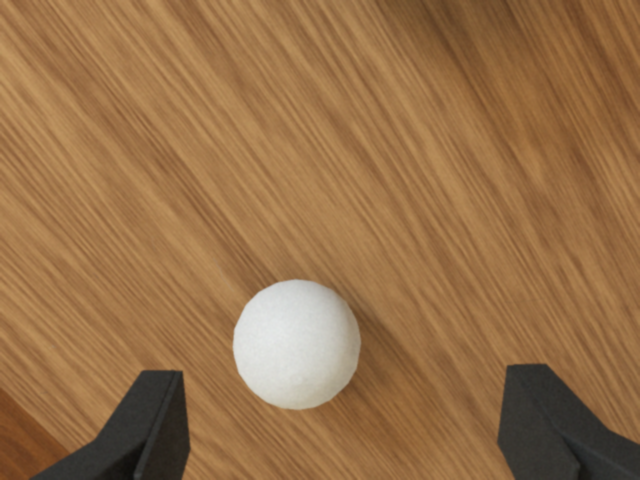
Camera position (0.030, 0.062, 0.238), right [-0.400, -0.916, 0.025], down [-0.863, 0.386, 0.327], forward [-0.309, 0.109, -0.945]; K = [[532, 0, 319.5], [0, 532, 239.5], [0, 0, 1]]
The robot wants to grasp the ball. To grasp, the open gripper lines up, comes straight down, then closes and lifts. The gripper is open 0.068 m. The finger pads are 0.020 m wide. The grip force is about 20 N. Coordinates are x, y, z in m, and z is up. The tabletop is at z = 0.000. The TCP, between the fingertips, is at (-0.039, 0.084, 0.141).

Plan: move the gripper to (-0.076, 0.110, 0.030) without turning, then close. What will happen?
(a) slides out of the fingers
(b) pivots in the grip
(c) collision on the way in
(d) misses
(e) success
e

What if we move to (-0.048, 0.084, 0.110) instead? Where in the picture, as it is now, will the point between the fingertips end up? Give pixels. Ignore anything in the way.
(349, 362)

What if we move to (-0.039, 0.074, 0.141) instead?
(389, 391)

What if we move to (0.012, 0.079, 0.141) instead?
(266, 190)

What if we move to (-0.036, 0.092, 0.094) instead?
(308, 312)

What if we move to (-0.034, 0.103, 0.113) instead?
(266, 353)

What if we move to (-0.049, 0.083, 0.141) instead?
(365, 440)

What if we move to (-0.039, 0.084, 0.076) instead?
(331, 284)
